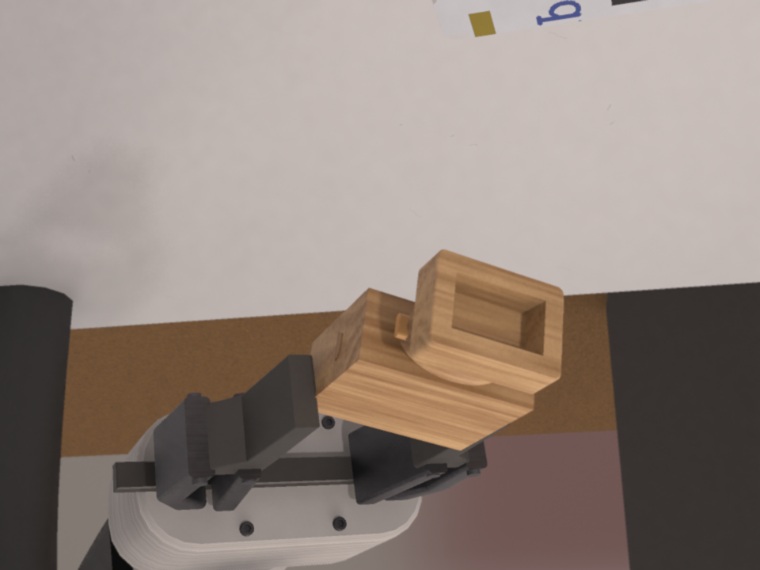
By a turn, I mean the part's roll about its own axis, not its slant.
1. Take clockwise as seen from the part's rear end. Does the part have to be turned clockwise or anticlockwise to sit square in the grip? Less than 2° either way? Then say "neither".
clockwise
